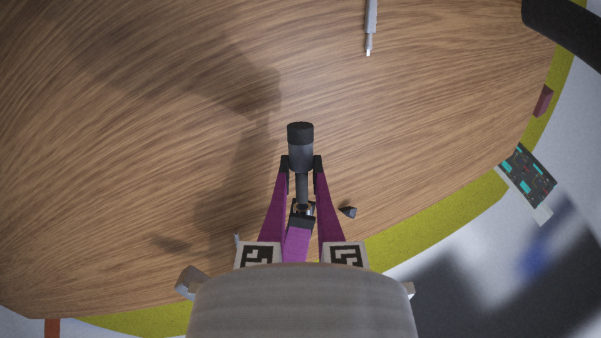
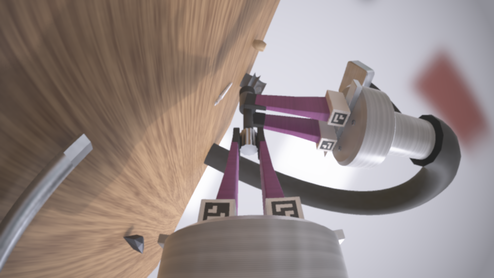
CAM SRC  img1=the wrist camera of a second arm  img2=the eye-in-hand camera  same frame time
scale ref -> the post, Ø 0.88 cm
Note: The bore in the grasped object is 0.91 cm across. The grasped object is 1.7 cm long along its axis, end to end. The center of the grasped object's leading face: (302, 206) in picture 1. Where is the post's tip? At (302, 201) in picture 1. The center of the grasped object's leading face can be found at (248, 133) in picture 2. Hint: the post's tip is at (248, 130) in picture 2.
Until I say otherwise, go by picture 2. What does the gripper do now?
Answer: It's lined up and straight, so guide it straight on.
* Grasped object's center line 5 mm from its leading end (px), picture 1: (302, 211)
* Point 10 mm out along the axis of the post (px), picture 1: (302, 212)
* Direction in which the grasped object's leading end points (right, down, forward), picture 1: [-0.03, -0.89, -0.45]
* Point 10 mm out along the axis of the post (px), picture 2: (248, 139)
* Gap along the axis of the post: 4.2 mm
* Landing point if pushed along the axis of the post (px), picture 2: (248, 130)
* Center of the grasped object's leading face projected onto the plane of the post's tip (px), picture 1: (302, 201)
